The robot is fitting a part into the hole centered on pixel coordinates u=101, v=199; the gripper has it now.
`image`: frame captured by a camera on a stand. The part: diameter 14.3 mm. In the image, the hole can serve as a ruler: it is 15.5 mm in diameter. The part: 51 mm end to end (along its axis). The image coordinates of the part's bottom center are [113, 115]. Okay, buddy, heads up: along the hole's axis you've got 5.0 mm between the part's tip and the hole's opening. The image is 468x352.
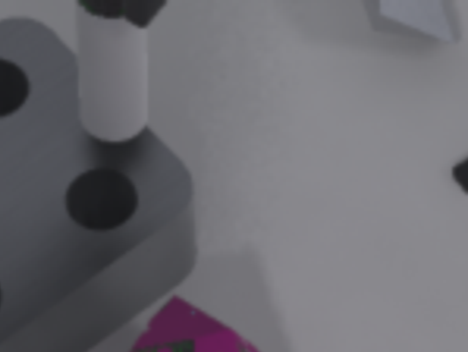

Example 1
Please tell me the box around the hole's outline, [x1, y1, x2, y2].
[64, 168, 138, 230]

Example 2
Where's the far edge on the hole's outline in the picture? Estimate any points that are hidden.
[98, 168]

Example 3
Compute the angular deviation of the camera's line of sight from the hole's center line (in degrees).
33°

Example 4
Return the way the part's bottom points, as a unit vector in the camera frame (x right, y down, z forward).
[-0.06, 0.46, 0.88]

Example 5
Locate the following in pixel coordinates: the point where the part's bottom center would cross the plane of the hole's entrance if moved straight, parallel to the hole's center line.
[115, 129]

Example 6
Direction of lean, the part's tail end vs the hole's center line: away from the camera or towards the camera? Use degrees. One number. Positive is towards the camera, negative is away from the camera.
-6

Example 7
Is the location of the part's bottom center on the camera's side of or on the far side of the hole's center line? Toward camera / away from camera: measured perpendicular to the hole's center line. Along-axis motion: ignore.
Far side

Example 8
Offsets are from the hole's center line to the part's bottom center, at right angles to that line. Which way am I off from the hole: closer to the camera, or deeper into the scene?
Deeper into the scene.

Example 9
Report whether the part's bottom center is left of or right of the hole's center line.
Right

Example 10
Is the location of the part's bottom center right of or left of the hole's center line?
Right

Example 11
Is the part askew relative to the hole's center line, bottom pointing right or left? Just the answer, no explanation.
Left
